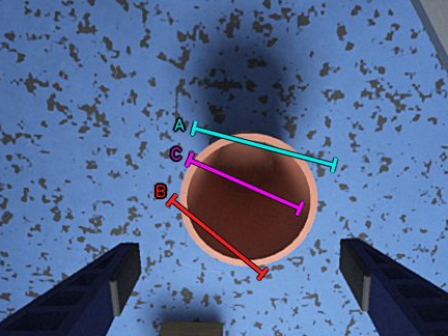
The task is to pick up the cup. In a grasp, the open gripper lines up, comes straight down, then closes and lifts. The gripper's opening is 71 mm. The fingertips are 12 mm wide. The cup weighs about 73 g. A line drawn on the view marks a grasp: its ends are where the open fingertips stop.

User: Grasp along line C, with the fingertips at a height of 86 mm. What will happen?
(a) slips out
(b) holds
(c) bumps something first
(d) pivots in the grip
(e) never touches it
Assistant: c
